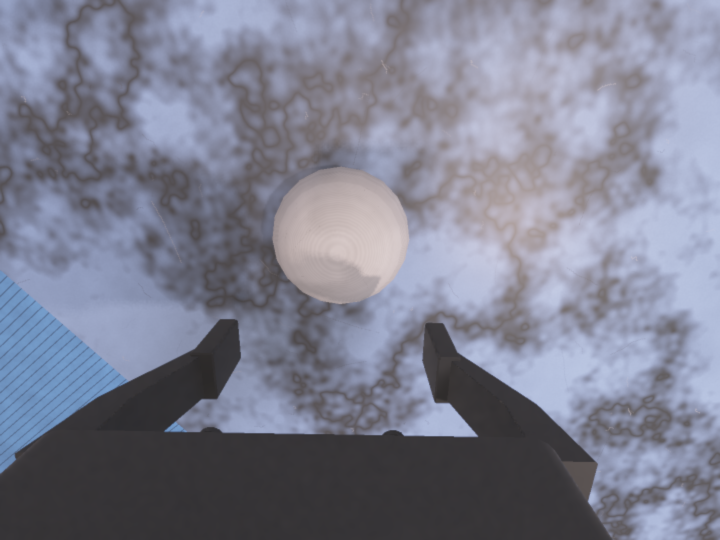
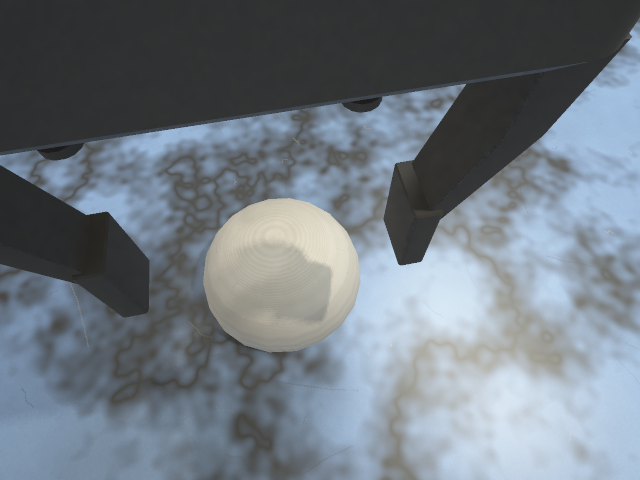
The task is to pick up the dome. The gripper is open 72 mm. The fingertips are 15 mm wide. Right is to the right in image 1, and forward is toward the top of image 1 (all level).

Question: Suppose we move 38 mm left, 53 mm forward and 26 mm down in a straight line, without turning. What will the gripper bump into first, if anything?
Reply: Nothing
